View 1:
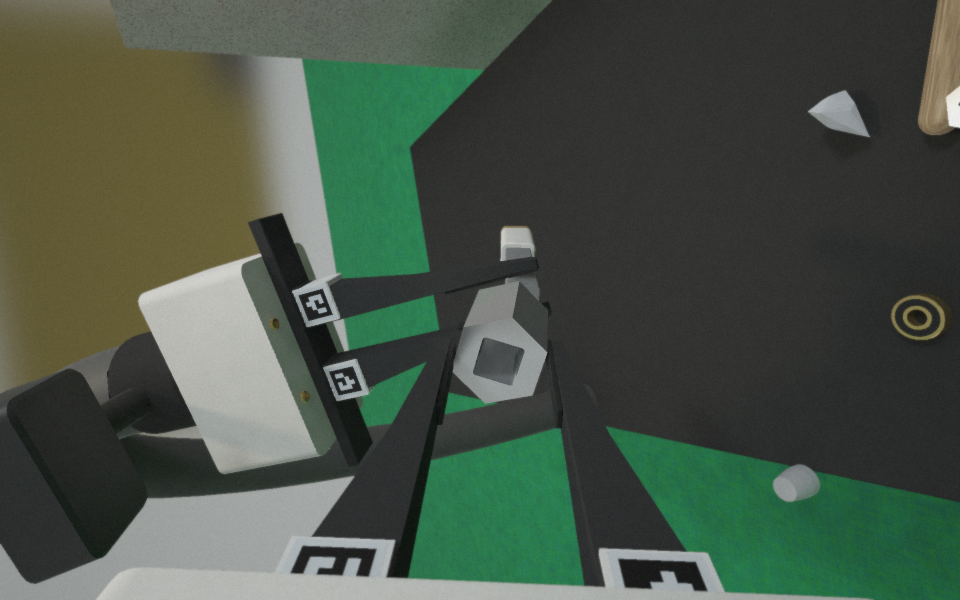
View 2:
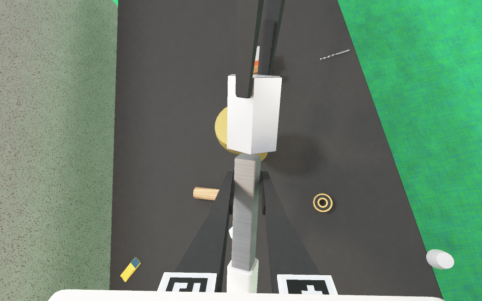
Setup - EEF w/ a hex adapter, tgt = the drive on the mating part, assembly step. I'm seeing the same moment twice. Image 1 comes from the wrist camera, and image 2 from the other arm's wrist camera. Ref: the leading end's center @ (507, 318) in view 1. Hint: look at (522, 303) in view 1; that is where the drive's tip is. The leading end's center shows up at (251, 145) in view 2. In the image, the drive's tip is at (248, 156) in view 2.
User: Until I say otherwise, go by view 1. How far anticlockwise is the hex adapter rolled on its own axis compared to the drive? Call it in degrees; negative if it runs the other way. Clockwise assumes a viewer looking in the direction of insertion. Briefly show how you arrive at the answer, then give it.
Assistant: Across its leading end, its midline runs from (474, 308) to (541, 328)
Matched to the drive, that would run from (472, 316) to (543, 320)
So it's rolled about 15° clockwise
Answer: -15
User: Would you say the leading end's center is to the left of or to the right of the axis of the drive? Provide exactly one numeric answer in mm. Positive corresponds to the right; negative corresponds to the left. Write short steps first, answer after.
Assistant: Leading end at (507, 318), drive at (522, 303)
Gap along the axis ≈ 8.3 mm
Pushed straight on, it lands at (507, 311)
Its miss has a component of 14.9 px to the left
Scale that way ≈ 2.62 px/mm
Offset = 14.9 / 2.62 = 5.7 mm
Answer: -5.7
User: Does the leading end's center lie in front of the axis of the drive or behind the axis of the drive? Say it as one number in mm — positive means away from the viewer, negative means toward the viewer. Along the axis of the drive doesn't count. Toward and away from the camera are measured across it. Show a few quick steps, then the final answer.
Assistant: View 1: leading end at (507, 318), drive at (522, 303)
View 2: leading end at (251, 145), drive at (248, 156)
Let g be the gap along the axis, d the offset away from view 1's camera, and s the offset to the right in view 1
s ≈ -5.7 mm
In view 1 it looks 5.0 mm out along the axis: 0.31 g + 0.95 d + 0.04 s = 5.0
In view 2 it looks 6.3 mm out along the axis: 0.96 g - 0.06 d + 0.27 s = 6.3
Solving: g = 8.3 mm, d = 2.8 mm
Answer: 2.8
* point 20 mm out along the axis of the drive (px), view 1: (523, 320)
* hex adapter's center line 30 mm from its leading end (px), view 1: (500, 351)
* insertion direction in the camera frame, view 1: [0.05, -0.30, 0.95]
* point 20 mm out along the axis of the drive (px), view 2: (249, 123)
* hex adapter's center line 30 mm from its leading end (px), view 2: (254, 91)
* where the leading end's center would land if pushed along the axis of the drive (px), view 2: (251, 159)
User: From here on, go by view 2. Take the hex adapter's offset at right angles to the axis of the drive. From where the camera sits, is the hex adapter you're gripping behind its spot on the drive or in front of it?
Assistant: In front
